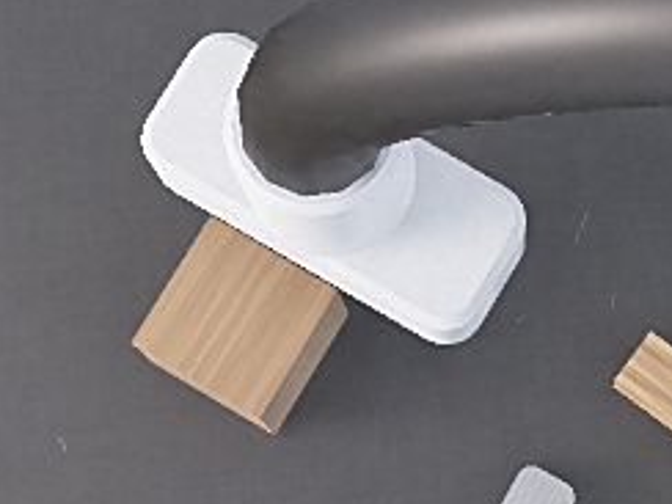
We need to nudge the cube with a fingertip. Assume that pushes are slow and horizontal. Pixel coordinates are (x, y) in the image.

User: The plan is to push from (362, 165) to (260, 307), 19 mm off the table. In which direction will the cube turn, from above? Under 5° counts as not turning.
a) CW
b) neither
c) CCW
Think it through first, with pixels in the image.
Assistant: In the image, it goes mostly down.
The center of mass is at (243, 327). Projected to the push's height, it's at (245, 331).
The push's line passes through the center of mass.
Pushing down, through the center of mass, slides it with almost no turn.
Answer: b
